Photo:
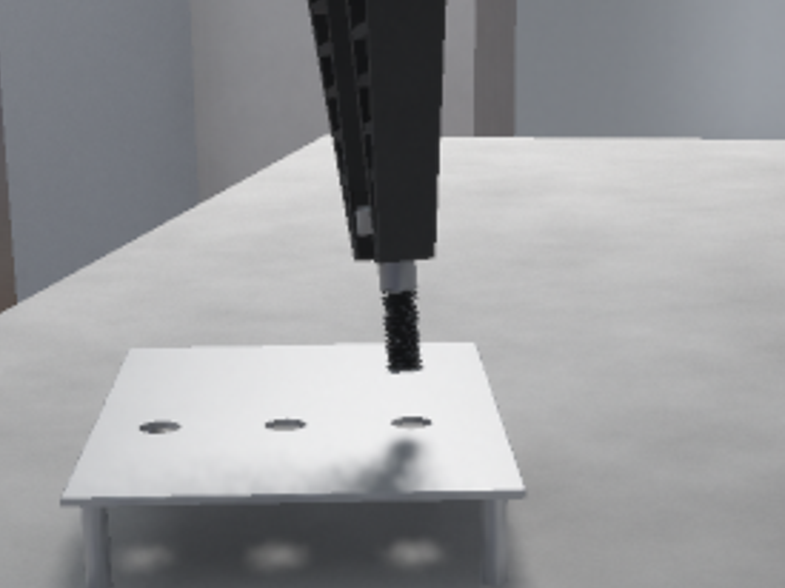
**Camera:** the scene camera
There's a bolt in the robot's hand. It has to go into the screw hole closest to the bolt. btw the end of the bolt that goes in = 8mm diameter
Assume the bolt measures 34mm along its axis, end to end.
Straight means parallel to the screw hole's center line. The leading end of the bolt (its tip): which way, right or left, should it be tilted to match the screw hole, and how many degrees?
Left, 4°
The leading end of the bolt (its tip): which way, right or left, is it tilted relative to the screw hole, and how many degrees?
Right, 4°
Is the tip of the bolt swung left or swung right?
It's swung right.
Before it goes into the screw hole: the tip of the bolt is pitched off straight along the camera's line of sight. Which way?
Toward the lens
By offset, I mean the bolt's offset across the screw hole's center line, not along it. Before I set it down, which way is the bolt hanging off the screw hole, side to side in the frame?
Left
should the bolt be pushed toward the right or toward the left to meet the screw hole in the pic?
toward the right
